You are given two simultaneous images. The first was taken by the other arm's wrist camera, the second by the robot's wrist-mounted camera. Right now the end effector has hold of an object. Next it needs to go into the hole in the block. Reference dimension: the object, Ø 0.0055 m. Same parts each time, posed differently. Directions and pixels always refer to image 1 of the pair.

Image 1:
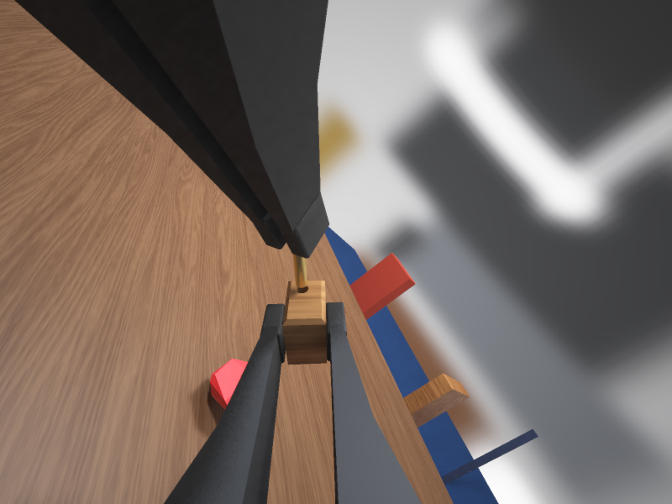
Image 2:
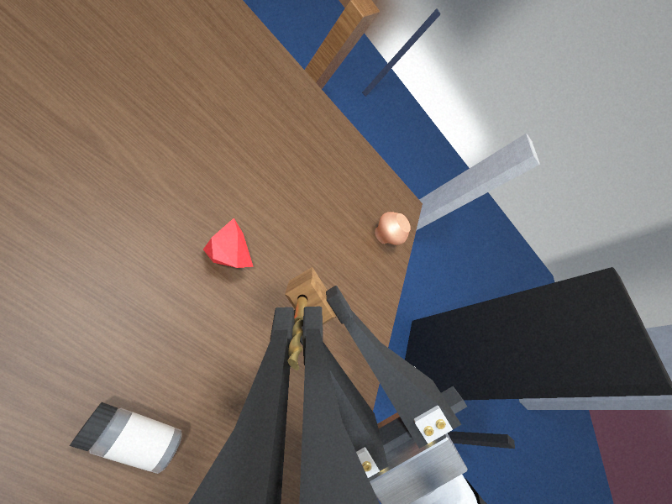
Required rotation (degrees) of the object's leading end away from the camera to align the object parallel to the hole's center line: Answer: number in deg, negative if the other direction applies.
0
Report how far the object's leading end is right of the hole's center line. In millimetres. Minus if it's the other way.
0.0
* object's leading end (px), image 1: [301, 284]

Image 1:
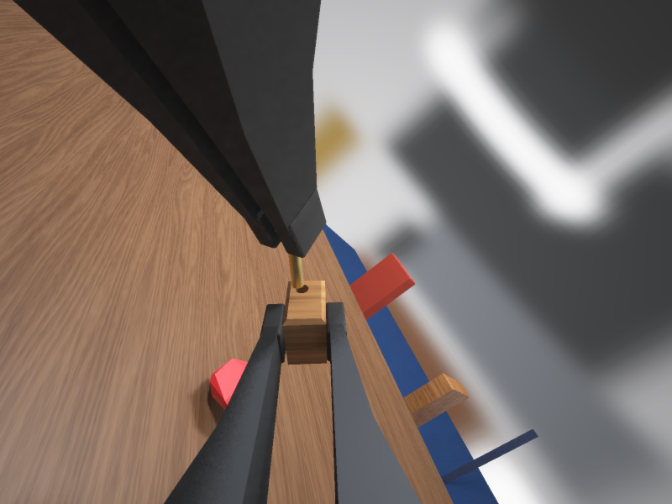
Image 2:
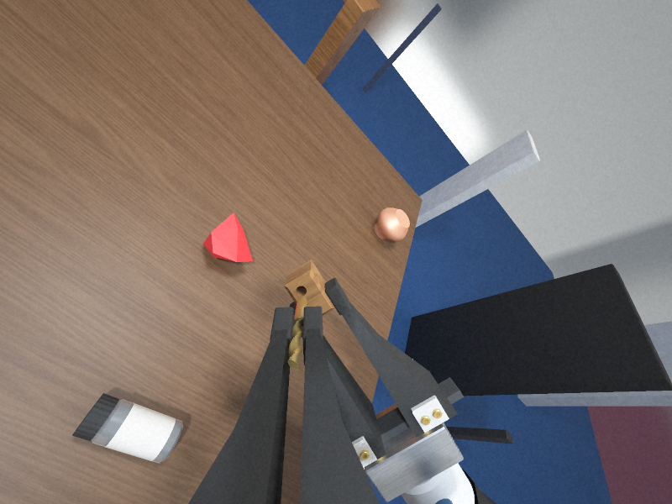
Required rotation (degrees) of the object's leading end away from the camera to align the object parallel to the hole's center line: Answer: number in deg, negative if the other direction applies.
0
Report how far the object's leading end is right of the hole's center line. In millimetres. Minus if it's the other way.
-1.8
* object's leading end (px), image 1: [297, 285]

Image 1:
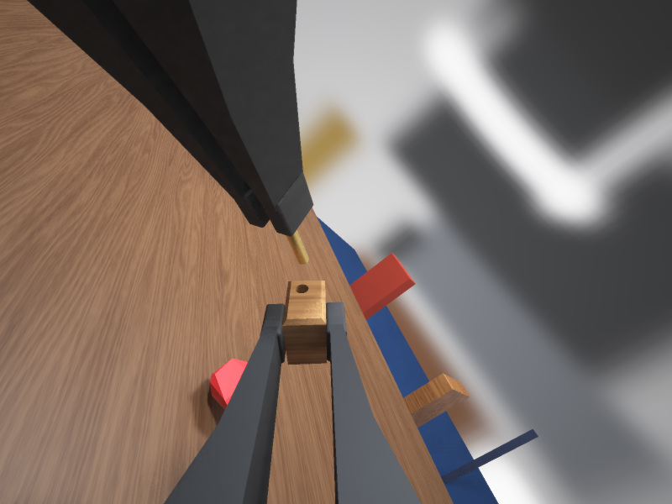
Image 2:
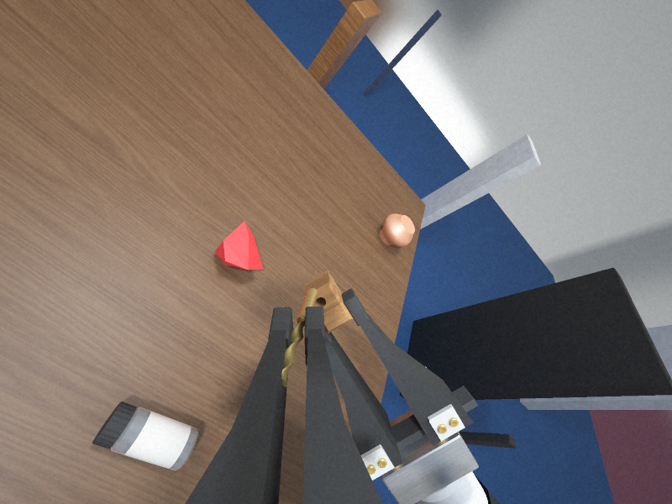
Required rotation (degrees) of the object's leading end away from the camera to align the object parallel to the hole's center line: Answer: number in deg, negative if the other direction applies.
-4
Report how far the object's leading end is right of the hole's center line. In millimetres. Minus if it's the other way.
1.9
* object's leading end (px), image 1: [303, 261]

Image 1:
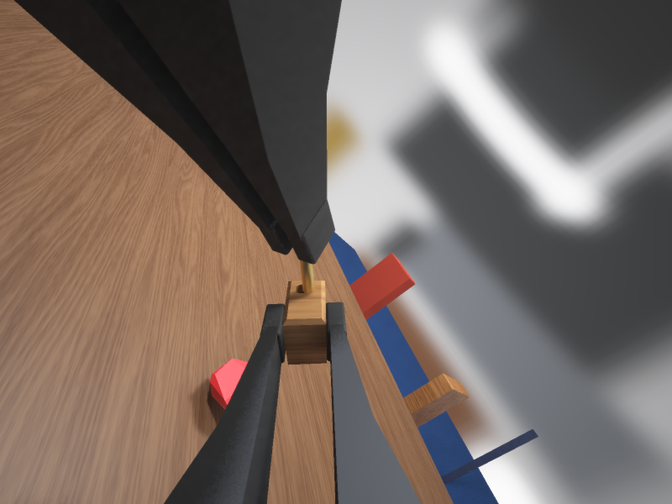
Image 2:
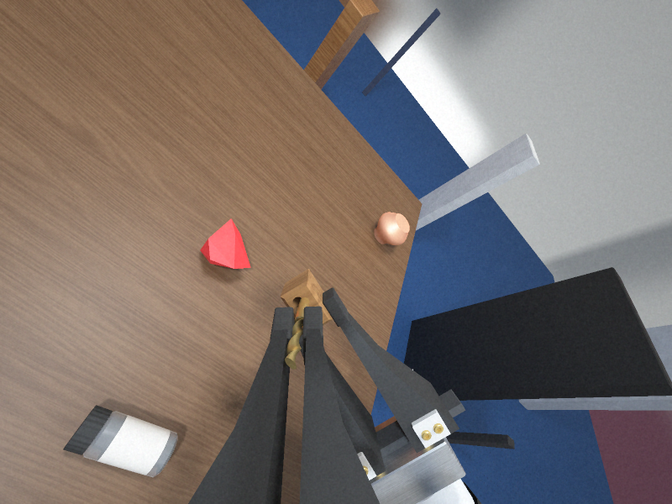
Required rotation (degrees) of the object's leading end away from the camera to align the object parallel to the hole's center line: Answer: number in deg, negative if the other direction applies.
2
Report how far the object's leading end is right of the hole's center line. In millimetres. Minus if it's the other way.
3.2
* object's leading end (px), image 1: [308, 290]
